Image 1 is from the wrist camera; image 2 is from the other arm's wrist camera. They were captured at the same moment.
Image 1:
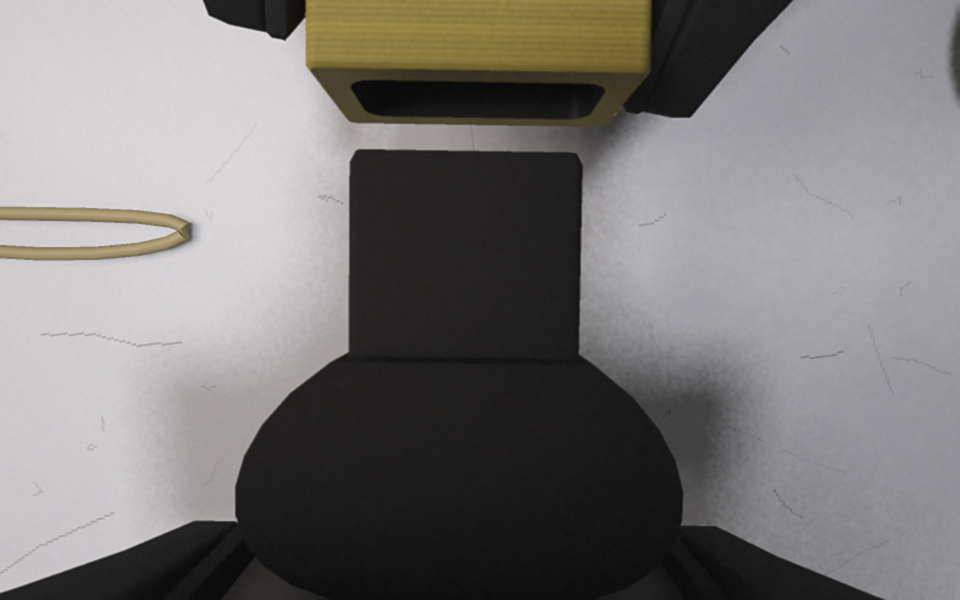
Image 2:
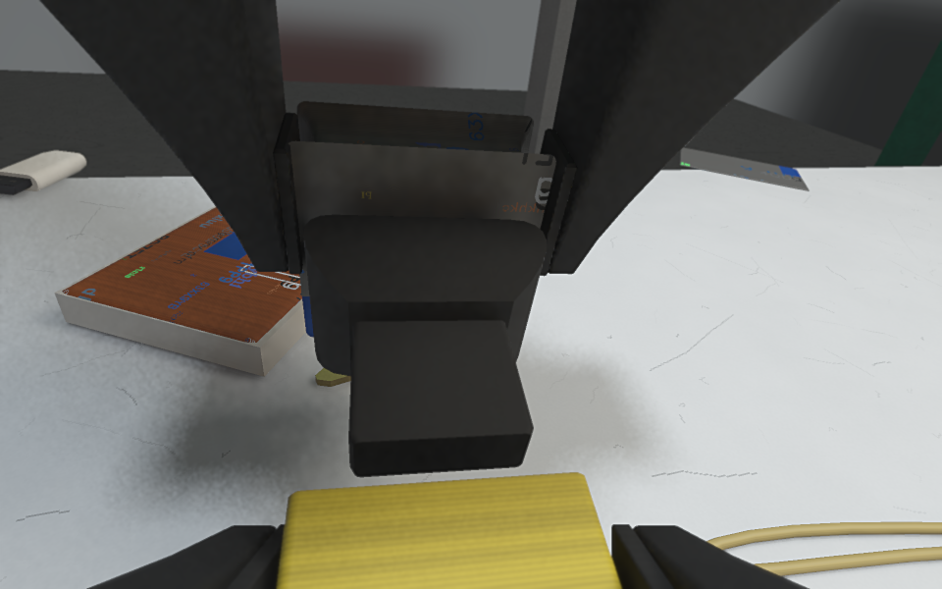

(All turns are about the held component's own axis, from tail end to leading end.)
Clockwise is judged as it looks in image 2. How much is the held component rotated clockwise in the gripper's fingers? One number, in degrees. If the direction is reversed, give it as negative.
0.0
